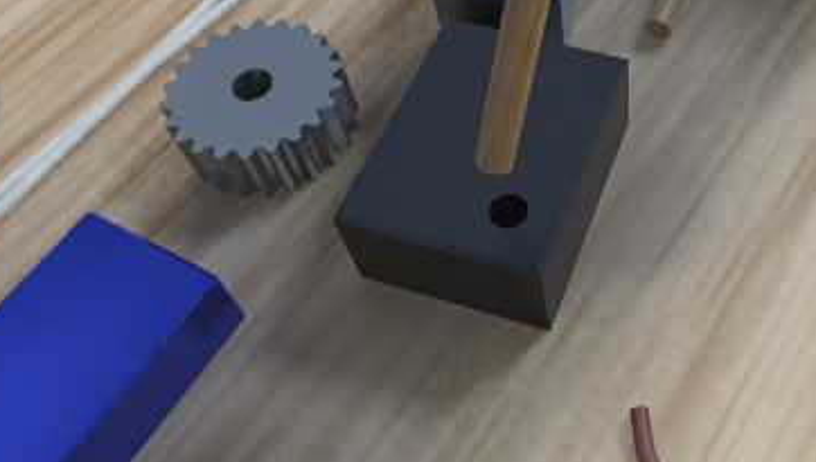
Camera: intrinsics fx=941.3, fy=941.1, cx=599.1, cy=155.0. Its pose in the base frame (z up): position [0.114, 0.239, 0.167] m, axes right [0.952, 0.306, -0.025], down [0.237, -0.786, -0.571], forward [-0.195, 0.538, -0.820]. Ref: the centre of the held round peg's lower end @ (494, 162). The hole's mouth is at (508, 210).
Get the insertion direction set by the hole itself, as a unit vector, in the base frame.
[0.00, 0.00, -1.00]
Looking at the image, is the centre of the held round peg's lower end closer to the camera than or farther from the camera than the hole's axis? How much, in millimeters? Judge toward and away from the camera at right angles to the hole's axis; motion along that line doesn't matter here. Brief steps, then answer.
Tip at (494, 162), hole at (508, 210)
Gap along the axis ≈ 16.2 mm
Pushed straight in, it lands at (504, 213)
Its miss has a component of 2.1 px closer to the camera
Scale that way ≈ 4.74 px/mm
Offset = 2.1 / 4.74 = 0.4 mm
Answer: closer, 0.4 mm
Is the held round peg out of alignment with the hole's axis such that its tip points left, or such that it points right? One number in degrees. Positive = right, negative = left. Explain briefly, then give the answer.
Tip at (494, 162)
20 mm back along its center line: (514, 63)
If it were straight, that would be at (478, 85)
The difference has a component of 40.7 px right
At about 6.72 px/mm, that's 40.7 / 6.72 = 6.1 mm
Its top leans asin(6.1 / 20) = 18° that way, so its tip points left
Answer: -18
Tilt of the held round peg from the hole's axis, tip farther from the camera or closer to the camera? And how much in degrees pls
closer, 13°
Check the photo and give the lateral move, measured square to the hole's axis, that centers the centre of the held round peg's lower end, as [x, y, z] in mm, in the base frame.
[0.4, 0.8, 0.0]
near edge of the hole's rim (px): (511, 228)
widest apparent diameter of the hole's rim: 41 px
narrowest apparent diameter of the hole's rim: 35 px
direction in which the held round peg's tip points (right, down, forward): [-0.22, 0.76, 0.61]
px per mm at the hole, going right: 5.6
